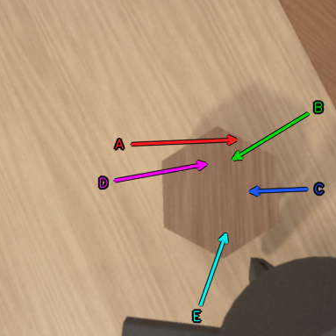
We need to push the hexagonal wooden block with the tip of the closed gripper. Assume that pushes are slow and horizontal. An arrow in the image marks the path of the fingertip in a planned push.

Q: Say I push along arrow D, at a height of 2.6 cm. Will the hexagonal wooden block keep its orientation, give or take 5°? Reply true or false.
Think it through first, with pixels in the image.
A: The push goes from (115, 180) to (205, 164).
In the image, it goes mostly right.
The center of mass is at (218, 191).
The push's line passes above the center of mass.
Pushing right, above the center of mass, turns it clockwise.
Answer: false
